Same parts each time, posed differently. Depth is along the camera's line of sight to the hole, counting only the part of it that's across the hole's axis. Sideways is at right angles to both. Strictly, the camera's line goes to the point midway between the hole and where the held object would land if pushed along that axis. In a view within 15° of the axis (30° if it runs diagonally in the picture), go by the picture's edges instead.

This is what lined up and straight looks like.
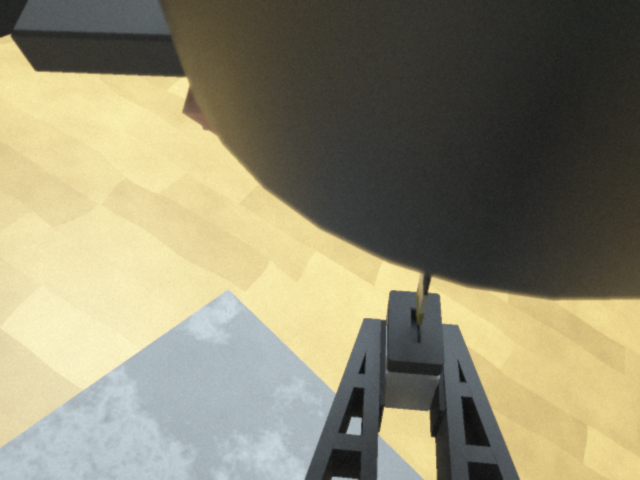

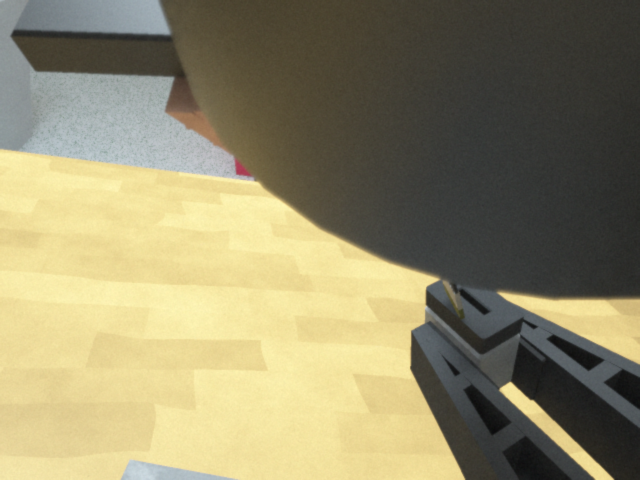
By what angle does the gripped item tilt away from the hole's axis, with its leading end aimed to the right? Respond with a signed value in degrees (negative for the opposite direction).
9.2
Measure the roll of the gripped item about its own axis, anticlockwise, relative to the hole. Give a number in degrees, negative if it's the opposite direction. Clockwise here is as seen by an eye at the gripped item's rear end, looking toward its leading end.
-17.3
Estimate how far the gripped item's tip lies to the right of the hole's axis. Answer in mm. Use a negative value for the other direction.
-3.7
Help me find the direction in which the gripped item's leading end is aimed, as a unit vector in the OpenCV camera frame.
[0.32, 0.60, 0.73]

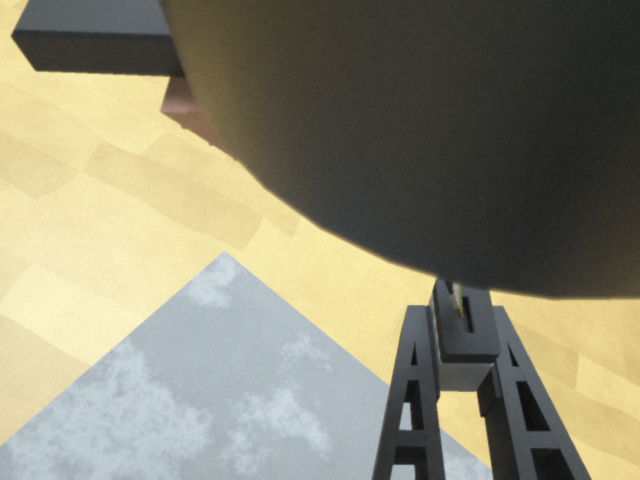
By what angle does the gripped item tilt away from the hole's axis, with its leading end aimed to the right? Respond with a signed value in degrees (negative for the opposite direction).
19.2
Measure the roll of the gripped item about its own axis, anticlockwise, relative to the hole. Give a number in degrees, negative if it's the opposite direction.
-4.6
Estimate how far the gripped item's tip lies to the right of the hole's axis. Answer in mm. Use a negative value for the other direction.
-2.5
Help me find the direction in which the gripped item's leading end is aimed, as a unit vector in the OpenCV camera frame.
[0.38, 0.56, 0.74]

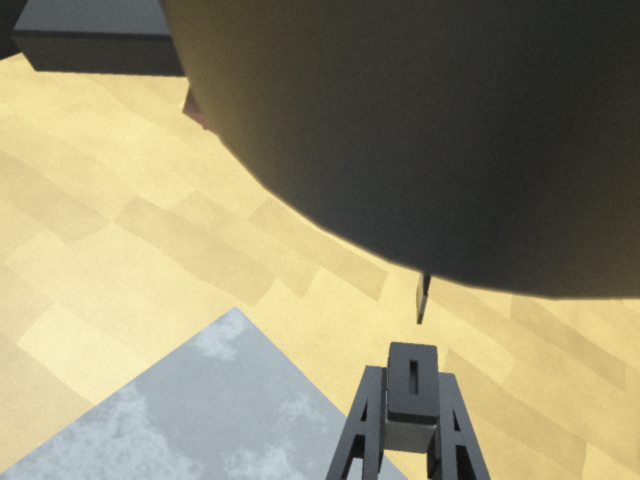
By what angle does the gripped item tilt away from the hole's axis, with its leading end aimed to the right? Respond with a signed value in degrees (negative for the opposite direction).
-0.2
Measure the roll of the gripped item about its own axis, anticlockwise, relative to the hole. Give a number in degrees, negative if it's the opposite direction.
0.9
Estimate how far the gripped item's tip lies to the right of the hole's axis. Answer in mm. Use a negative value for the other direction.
-2.2
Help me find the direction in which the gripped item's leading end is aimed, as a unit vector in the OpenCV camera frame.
[0.01, 0.68, 0.74]

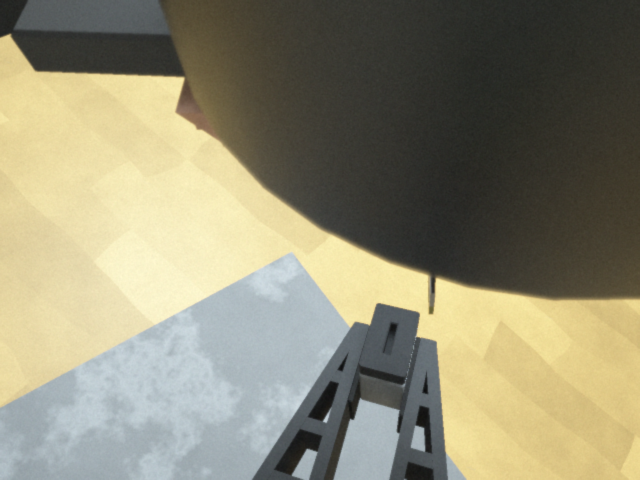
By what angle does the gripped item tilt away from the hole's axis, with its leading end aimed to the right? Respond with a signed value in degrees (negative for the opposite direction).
2.5
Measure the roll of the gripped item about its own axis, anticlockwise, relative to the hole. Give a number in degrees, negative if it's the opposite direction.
12.2
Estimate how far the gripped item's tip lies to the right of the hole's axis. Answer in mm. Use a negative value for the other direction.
8.1
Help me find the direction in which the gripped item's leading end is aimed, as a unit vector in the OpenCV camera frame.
[0.14, 0.53, 0.84]

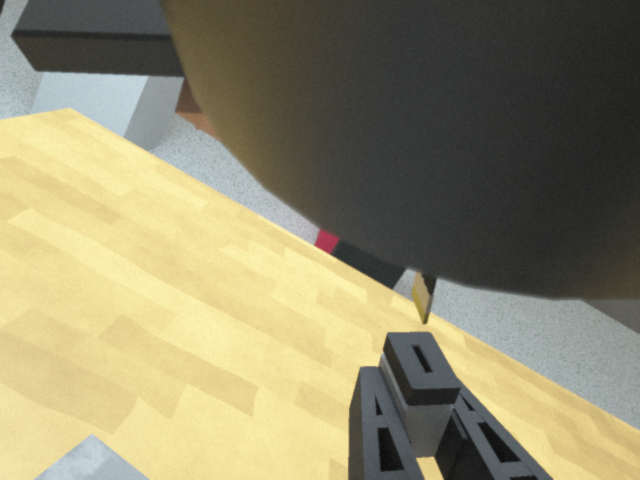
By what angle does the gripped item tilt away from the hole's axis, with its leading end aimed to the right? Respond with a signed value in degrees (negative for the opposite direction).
2.5
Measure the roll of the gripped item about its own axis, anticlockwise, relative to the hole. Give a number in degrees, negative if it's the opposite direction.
0.7
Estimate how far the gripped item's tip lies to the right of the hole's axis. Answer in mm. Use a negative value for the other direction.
-3.9
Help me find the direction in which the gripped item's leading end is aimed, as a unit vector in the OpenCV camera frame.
[0.01, 0.68, 0.74]

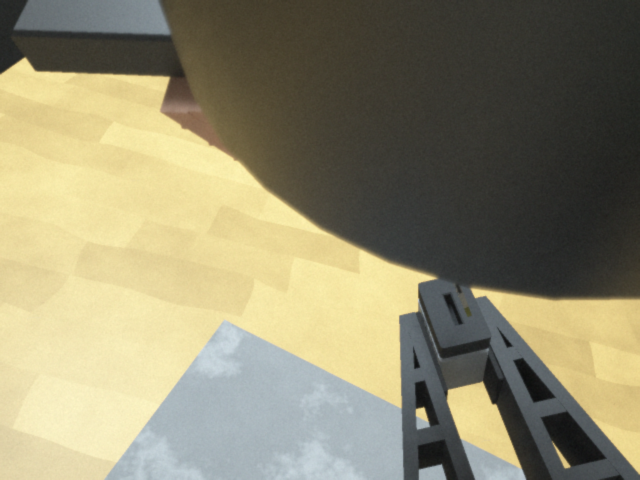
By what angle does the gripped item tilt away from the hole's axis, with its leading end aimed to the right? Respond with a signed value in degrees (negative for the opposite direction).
13.3
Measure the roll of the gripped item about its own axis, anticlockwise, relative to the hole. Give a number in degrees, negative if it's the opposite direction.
-0.3
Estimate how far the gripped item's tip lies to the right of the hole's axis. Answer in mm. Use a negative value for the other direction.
2.1
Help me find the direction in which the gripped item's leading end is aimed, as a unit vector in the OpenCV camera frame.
[0.39, 0.55, 0.74]

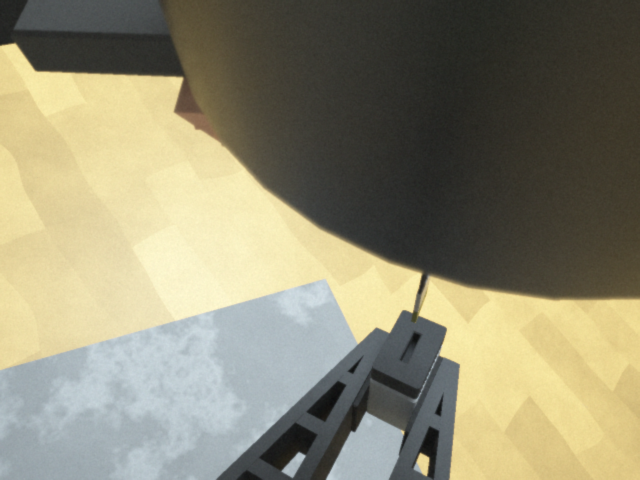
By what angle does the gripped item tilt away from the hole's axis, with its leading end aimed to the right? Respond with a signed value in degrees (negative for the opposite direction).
0.2
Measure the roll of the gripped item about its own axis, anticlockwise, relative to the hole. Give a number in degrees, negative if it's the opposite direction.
4.8
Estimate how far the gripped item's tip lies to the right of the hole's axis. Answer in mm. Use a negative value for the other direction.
-0.1
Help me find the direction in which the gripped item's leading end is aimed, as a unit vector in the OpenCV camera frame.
[0.02, 0.66, 0.75]
